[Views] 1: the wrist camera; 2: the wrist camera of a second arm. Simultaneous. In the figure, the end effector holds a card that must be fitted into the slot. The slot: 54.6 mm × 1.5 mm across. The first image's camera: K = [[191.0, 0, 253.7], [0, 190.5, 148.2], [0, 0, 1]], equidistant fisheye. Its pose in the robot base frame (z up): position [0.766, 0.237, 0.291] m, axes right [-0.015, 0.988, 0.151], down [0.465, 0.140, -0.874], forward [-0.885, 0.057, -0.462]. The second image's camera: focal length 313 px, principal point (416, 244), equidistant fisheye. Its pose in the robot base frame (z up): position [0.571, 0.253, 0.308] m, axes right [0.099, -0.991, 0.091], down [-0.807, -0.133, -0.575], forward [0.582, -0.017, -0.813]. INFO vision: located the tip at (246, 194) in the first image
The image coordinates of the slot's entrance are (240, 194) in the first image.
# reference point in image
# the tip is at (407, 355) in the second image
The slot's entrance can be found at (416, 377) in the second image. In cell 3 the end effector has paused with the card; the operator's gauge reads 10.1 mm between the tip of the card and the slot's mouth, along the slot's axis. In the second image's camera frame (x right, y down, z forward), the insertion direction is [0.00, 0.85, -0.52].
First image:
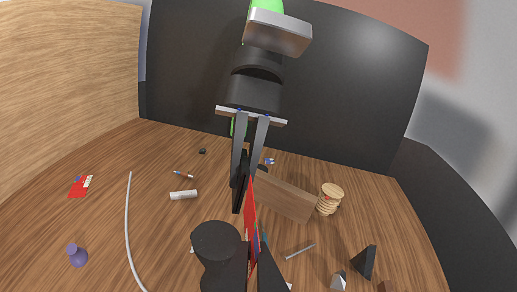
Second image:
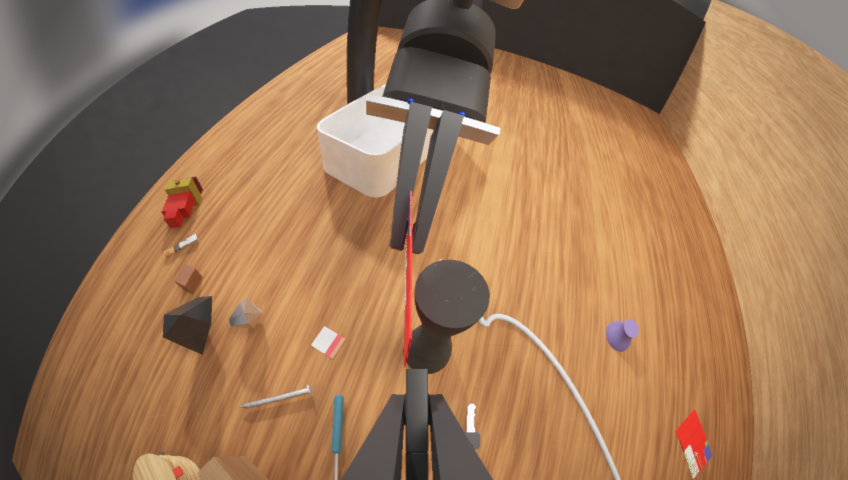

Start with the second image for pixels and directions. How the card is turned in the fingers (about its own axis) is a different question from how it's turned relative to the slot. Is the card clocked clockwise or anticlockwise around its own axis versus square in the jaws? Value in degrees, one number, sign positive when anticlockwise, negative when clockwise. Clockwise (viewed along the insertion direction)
-9

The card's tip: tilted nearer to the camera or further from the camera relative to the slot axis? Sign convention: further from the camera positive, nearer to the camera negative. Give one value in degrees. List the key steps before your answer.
Tip at (407, 355)
50 mm back along its center line: (407, 269)
If it were straight, that would be at (408, 266)
The difference has a component of 3.1 px further from the camera
At about 0.8 px/mm, that's 3.1 / 0.8 = 3.9 mm
Its rear end leans asin(3.9 / 50) = 4° that way, so its tip points nearer to the camera
Answer: -4

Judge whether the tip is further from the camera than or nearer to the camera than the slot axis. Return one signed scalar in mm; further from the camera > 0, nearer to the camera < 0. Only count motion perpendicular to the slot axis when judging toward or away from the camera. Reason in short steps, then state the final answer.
The second image: tip at (407, 355), slot at (416, 377)
The first image: tip at (246, 194), slot at (240, 194)
Let g be the gap along the axis, d the offset away from the second image's camera, and s the offset to the right in the second image
s ≈ -5.0 mm
In the second image it looks 11.2 mm out along the axis: 0.99 g - 0.12 d = 11.2
In the first image it looks 0.3 mm out along the axis: 0.62 g + 0.76 d - 0.18 s = 0.3
Solving: g = 10.2 mm, d = -9.1 mm
Answer: -9.1

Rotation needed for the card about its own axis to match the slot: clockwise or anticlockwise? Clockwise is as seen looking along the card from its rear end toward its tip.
Clockwise

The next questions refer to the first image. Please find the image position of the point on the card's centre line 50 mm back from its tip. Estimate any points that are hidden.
(250, 232)

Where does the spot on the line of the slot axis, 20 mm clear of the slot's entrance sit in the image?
(241, 206)

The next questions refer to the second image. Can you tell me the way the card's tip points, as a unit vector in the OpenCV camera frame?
[0.01, 0.81, -0.58]

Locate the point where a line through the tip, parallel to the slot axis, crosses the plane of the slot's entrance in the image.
(406, 375)

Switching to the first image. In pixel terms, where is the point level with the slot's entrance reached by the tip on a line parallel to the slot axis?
(246, 188)
